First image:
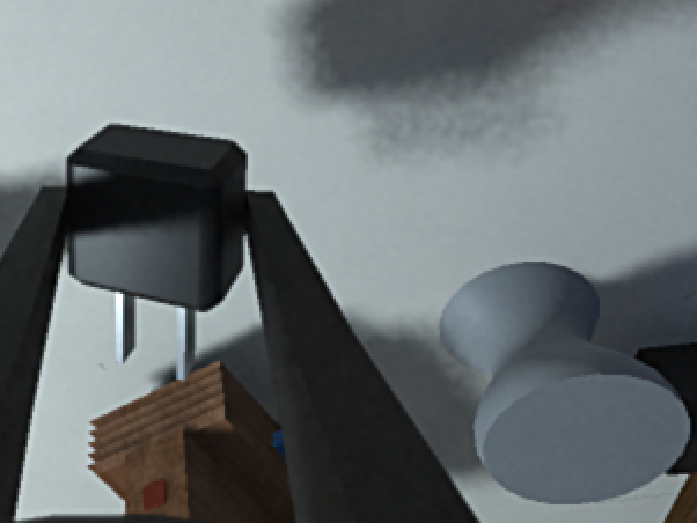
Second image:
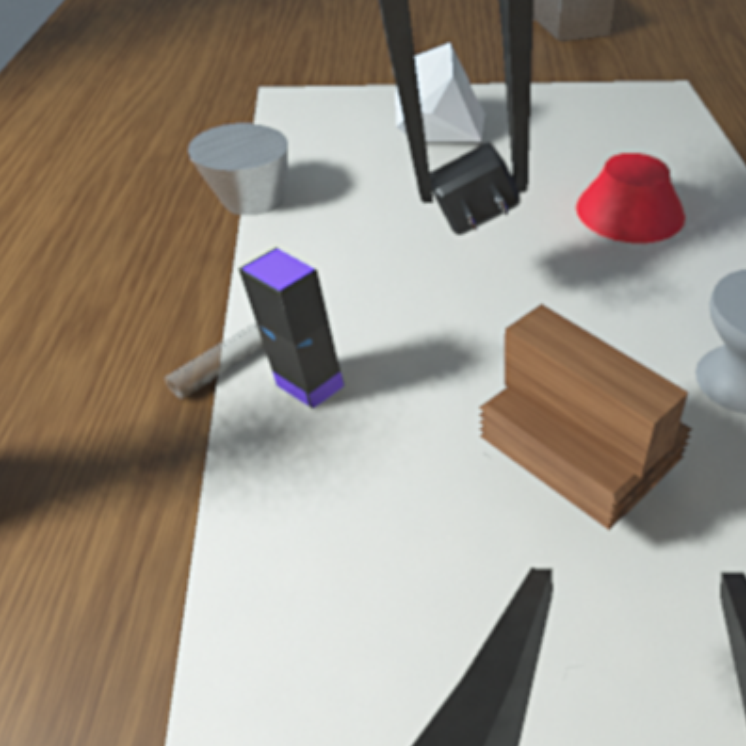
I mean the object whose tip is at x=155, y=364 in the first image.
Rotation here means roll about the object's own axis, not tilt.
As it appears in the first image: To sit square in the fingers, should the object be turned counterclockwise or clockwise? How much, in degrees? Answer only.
Counterclockwise, 20.9 deg

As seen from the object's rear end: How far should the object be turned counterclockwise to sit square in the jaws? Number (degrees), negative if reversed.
20.9

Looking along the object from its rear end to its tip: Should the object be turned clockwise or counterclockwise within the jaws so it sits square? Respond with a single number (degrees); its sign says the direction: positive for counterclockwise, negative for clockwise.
20.9

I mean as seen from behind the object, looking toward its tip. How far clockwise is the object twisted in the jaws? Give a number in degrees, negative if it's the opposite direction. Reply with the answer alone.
20.9
